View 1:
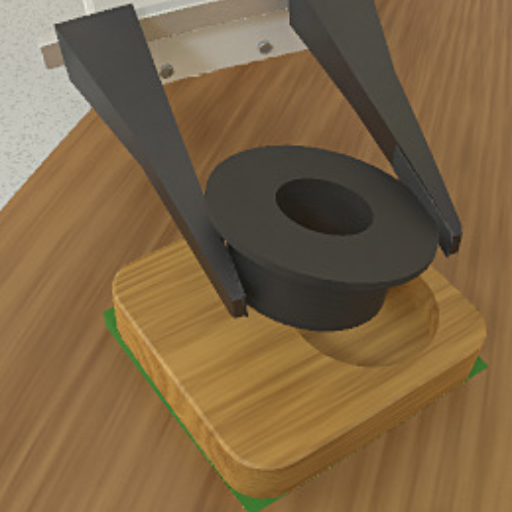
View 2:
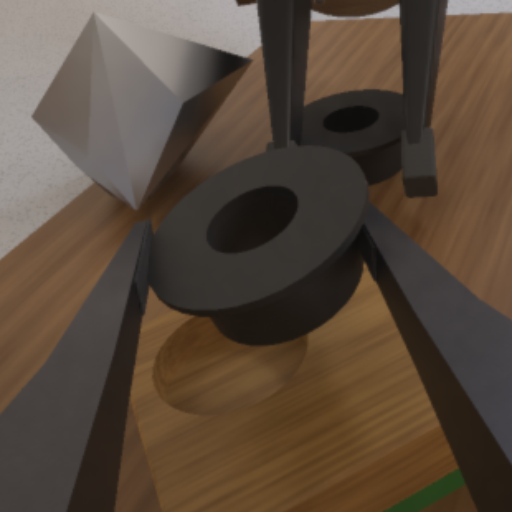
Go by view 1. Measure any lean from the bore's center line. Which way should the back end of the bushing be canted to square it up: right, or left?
It should be canted left.

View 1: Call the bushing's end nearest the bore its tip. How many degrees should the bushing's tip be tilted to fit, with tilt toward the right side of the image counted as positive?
6°

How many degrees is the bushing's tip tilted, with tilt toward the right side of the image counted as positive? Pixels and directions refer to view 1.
-6°

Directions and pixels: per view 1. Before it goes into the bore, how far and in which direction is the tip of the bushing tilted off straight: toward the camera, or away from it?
9° toward the camera

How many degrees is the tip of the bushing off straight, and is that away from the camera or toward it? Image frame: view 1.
9°, toward the camera

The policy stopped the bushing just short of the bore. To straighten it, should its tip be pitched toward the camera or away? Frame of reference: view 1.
Its tip should be pitched away from the camera.

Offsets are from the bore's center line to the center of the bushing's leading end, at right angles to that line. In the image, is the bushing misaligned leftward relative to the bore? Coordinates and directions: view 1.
Yes

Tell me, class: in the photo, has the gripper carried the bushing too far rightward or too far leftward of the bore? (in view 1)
It has carried it too far leftward.

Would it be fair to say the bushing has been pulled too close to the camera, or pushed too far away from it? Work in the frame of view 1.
pulled

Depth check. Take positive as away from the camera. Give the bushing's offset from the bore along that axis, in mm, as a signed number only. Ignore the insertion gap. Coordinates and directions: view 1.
-9

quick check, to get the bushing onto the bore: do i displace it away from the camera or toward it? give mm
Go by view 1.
away from the camera, 9 mm
